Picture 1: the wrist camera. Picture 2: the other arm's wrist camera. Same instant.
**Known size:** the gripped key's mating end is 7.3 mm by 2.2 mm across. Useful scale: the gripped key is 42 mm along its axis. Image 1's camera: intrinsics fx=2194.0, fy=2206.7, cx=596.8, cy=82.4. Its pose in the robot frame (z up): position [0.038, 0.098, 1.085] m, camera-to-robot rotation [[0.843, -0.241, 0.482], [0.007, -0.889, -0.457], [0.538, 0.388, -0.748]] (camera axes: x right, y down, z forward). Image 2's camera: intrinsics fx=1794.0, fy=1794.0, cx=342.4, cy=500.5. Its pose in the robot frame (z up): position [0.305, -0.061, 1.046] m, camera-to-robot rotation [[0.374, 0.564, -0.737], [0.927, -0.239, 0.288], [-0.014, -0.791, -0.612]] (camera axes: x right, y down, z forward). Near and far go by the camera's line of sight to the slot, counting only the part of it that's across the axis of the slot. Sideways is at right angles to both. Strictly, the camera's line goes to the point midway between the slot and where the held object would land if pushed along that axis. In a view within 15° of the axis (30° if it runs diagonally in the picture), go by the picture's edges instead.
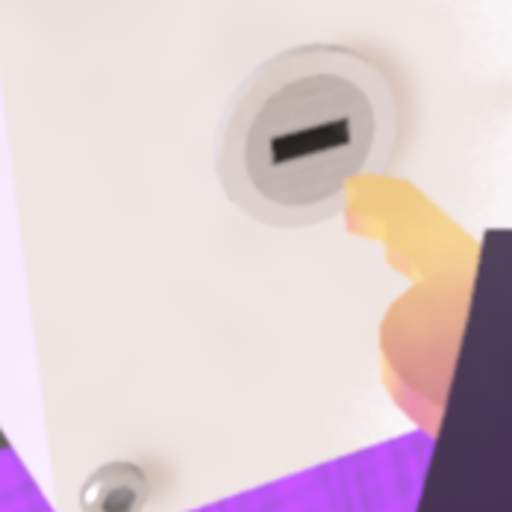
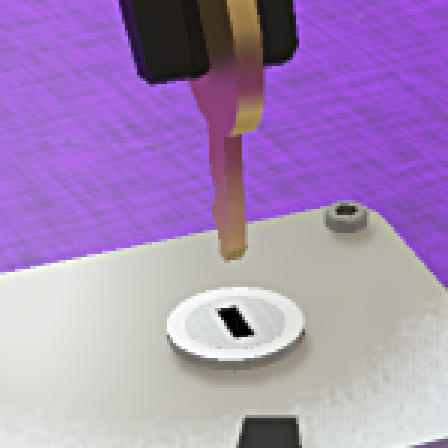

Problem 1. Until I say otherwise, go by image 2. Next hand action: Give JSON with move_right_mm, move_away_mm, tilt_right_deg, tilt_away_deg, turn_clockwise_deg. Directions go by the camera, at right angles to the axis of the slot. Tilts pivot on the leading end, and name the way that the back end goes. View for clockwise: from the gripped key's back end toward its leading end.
{"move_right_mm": 0.1, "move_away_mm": -0.3, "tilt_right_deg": 0, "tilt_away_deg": 0, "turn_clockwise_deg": 0}
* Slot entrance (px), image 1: x=310, y=140
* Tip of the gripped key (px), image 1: x=356, y=186
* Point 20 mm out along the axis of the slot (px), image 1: x=412, y=236
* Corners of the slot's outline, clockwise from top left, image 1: x=270, y=137, x=348, y=116, x=349, y=143, x=272, y=165
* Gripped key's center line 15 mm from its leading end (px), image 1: x=438, y=262
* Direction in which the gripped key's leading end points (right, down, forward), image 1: [-0.54, -0.39, 0.74]
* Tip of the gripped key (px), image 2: x=230, y=255
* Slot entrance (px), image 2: x=235, y=322
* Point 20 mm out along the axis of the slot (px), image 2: x=227, y=186
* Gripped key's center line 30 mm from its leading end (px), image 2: x=217, y=34
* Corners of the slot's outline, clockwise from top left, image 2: x=215, y=309, x=235, y=305, x=255, y=335, x=235, y=339
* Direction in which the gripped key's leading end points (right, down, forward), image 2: [0.01, 0.79, 0.62]
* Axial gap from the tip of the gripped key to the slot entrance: 10 mm
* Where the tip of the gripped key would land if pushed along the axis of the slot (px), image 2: x=234, y=321
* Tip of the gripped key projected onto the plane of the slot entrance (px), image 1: x=307, y=141
